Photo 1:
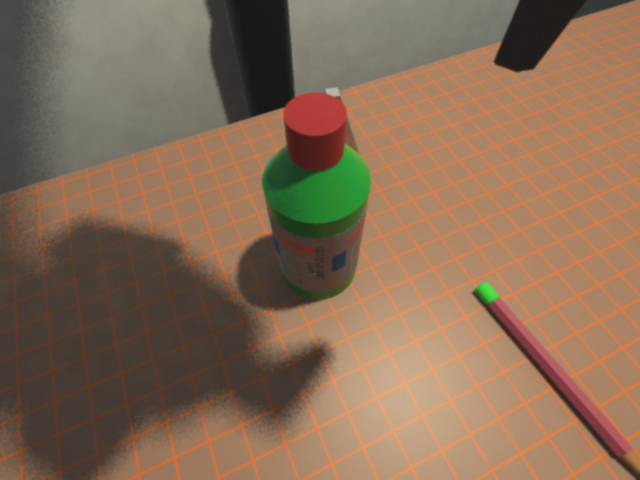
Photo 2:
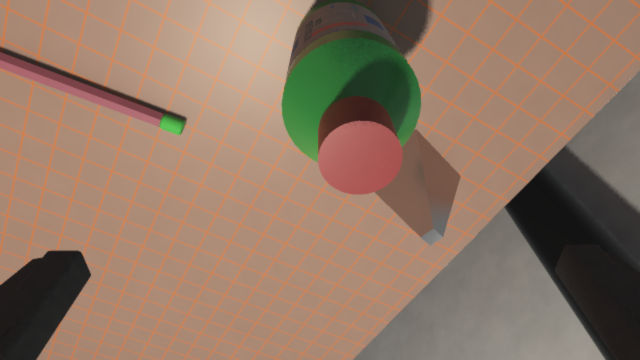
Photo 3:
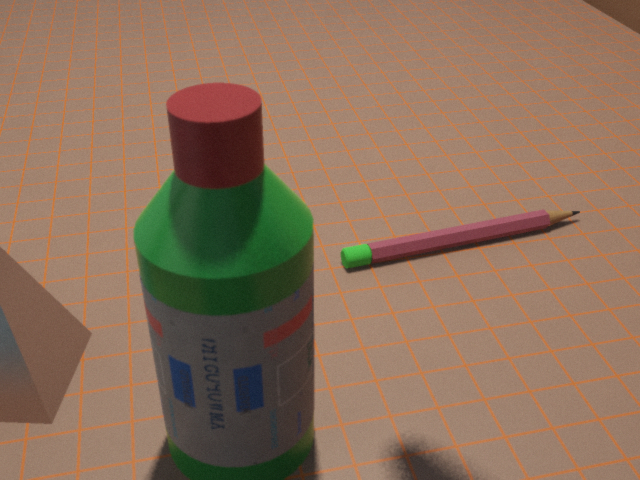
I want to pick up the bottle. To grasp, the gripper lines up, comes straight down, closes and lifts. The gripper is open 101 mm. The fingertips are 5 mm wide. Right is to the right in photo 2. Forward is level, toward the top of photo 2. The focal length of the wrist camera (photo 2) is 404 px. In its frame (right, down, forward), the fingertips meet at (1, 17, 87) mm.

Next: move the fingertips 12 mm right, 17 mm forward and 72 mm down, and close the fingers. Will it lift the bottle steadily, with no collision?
No.

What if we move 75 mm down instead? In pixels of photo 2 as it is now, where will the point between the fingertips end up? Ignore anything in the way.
(320, 118)

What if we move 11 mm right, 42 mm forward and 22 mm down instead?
(374, 35)

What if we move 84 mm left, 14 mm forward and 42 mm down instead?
(27, 121)

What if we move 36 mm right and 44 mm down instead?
(438, 160)

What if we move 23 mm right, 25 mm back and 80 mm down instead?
(375, 170)

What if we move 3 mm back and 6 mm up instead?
(322, 292)

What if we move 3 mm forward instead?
(322, 248)

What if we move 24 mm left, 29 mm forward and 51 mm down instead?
(235, 58)
